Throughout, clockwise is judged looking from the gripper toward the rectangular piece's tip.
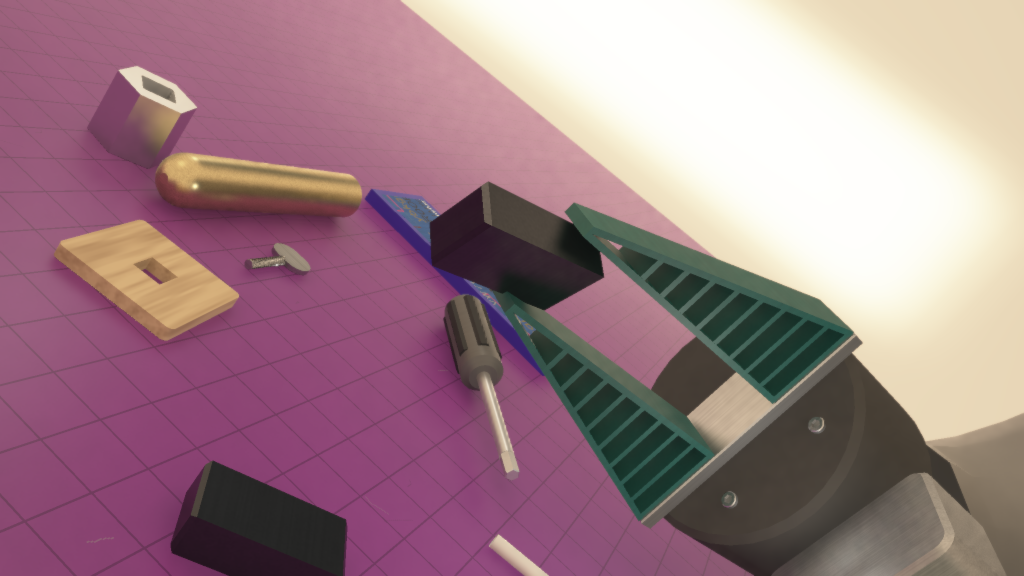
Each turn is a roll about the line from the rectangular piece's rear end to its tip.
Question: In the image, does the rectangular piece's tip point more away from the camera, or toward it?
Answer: Toward
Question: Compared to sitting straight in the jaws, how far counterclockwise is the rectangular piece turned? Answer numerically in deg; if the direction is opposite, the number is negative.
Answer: 26
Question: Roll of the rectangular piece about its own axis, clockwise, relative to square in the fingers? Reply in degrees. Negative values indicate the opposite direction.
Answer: -26
